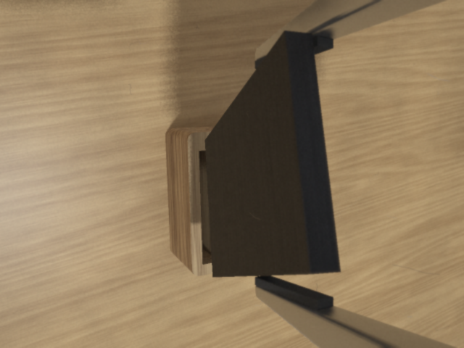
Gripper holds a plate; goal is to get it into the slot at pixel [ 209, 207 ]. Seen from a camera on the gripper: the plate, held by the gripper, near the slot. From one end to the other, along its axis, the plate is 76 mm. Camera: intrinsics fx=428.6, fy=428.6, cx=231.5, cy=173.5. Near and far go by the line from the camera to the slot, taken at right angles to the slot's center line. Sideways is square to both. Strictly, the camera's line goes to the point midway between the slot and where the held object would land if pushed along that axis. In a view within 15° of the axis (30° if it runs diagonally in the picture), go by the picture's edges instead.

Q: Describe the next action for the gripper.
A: Tilt the plate's back end 15° toward the bottom of the picture and 19° to the far side, pivoting on its tip. Roll it 6° counterclockwise, as seen from its back end. Shift the plate 2.2 mm toward the bottom of the picture and 14.0 mm to the far side. Then slide it straight in.

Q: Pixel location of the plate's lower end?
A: (217, 206)

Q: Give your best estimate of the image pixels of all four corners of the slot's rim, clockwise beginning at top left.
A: (198, 150), (216, 149), (218, 261), (202, 264)

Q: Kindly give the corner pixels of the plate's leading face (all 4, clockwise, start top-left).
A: (204, 140), (221, 140), (230, 276), (212, 277)

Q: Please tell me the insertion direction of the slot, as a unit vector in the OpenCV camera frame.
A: [-0.44, -0.15, 0.89]

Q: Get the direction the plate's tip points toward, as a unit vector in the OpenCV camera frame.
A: [-0.28, 0.23, 0.93]

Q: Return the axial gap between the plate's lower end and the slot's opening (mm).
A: 32.6 mm

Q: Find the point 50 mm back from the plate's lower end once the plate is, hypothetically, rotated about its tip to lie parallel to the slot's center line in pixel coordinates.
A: (294, 247)

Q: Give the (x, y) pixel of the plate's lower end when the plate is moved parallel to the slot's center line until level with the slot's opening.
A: (186, 189)
